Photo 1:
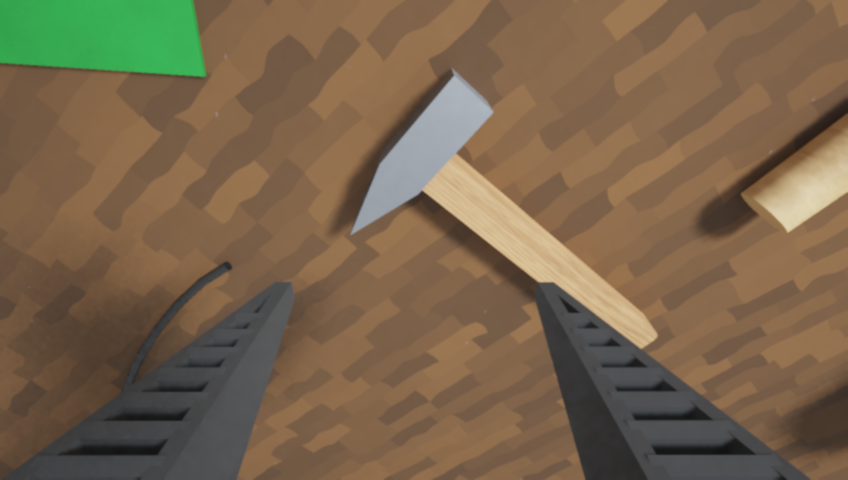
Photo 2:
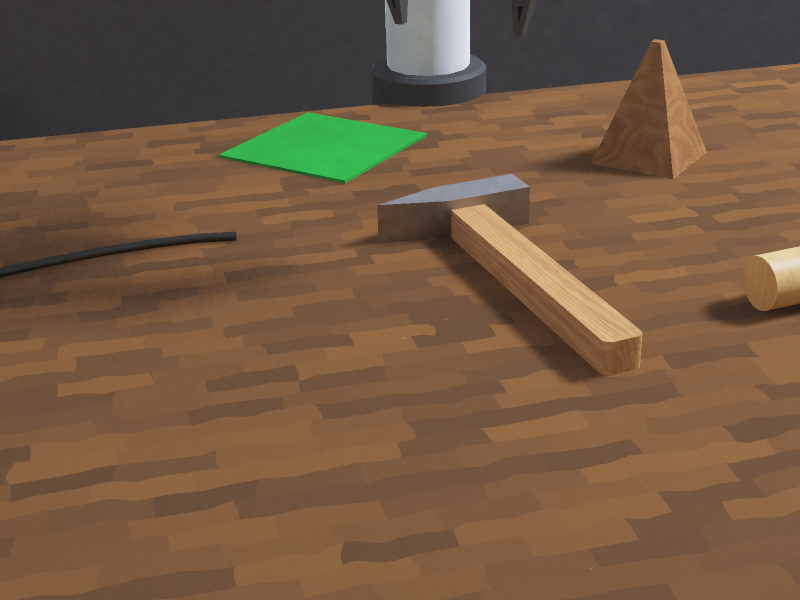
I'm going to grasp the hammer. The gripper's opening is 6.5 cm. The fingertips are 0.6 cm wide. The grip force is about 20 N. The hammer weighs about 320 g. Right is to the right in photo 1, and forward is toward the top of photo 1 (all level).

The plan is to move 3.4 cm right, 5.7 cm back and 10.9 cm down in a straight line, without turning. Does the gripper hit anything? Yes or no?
Yes
